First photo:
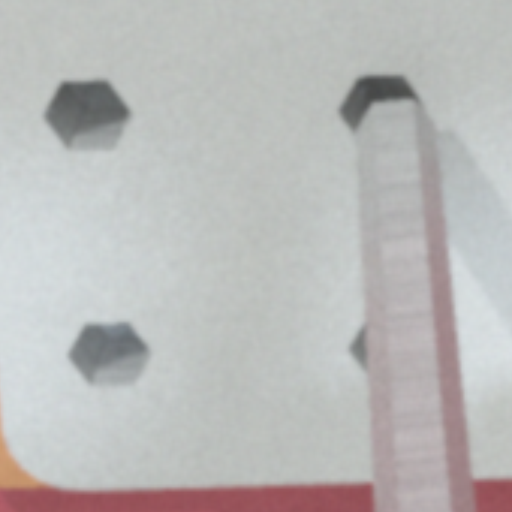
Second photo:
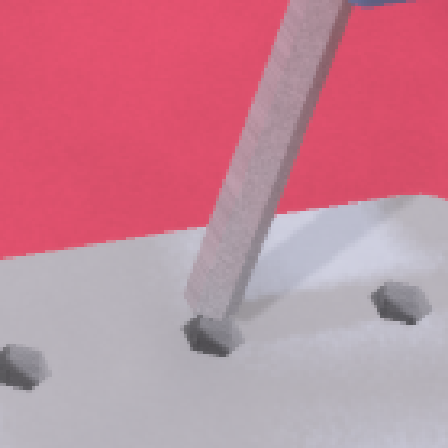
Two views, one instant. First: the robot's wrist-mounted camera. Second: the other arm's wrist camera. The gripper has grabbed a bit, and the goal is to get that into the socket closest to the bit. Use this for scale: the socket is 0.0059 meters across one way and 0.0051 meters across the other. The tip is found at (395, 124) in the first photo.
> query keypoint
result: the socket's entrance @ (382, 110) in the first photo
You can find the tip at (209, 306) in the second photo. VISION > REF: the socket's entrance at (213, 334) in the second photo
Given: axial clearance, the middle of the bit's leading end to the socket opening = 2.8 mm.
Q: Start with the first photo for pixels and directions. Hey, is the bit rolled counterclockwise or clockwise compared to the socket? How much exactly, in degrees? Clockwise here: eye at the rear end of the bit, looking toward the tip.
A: Counterclockwise, 2°
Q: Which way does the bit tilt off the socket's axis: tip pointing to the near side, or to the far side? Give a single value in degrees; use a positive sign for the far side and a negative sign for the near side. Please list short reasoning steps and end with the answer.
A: Tip at (395, 124)
30 mm back along its center line: (424, 492)
If it were straight, that would be at (363, 402)
The difference has a component of 94.3 px to the far side
At about 16.29 px/mm, that's 94.3 / 16.29 = 5.8 mm
Its rear end leans asin(5.8 / 30) = 11° that way, so its tip points to the near side
So: -11
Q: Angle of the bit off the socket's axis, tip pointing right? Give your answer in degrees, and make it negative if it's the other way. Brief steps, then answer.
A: Tip at (395, 124)
30 mm back along its center line: (424, 492)
If it were straight, that would be at (363, 402)
The difference has a component of 71.5 px right
At about 19.47 px/mm, that's 71.5 / 19.47 = 3.7 mm
Its rear end leans asin(3.7 / 30) = 7° that way, so its tip points left
So: -7
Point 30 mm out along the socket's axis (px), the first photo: (348, 377)
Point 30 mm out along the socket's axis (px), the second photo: (260, 85)
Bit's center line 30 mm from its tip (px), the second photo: (312, 28)
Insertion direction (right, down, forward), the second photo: [-0.01, 0.72, 0.70]
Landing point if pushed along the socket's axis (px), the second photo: (205, 327)
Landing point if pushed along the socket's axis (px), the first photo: (397, 105)
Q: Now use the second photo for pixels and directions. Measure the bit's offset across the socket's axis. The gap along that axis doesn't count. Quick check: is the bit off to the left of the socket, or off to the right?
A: It's off to the left.
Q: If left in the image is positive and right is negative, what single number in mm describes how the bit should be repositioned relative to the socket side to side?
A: -0.8 mm
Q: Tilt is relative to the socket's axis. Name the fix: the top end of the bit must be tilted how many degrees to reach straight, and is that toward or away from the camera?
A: 11 degrees toward the camera
